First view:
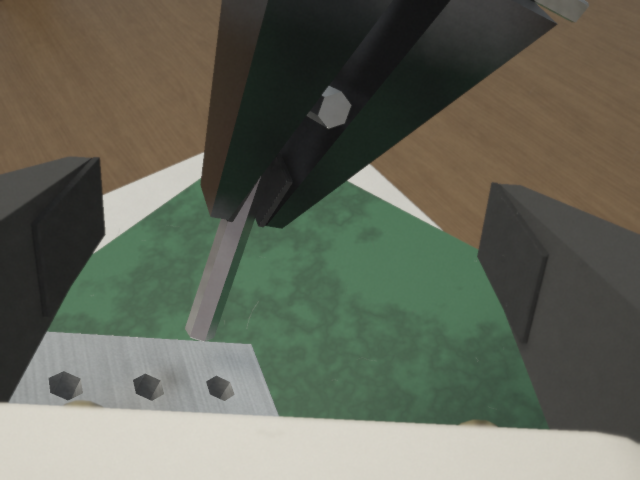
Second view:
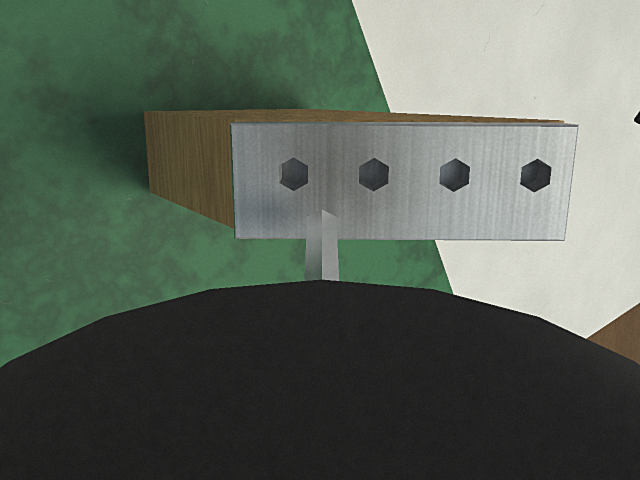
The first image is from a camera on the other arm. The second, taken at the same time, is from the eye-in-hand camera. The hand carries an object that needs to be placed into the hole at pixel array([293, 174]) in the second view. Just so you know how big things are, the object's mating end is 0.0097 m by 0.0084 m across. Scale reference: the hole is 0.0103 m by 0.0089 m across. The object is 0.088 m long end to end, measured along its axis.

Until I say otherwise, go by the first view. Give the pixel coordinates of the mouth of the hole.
(220, 388)
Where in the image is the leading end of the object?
(198, 334)
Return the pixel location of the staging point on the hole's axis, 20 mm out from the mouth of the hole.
(246, 347)
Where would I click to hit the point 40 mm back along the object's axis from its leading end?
(237, 221)
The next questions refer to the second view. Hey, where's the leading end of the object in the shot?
(321, 223)
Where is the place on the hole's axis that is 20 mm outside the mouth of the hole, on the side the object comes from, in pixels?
(288, 184)
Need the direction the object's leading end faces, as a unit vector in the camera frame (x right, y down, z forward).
[0.00, -0.53, 0.85]
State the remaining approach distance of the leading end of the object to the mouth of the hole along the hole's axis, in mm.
10.6 mm
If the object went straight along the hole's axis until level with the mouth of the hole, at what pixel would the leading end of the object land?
(322, 215)
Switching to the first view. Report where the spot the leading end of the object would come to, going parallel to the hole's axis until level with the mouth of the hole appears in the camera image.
(186, 356)
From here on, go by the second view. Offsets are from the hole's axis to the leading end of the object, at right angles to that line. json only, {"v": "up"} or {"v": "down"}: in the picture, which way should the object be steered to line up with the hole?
{"v": "up"}
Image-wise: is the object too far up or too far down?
Too far down
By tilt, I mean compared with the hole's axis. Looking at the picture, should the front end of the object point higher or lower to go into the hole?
lower
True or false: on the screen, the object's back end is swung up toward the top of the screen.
False
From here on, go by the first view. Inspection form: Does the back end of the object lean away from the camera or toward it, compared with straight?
The back end leans 12.5° away from the camera.
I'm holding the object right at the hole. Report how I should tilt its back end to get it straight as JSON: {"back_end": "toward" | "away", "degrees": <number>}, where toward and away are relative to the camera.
{"back_end": "toward", "degrees": 12.5}
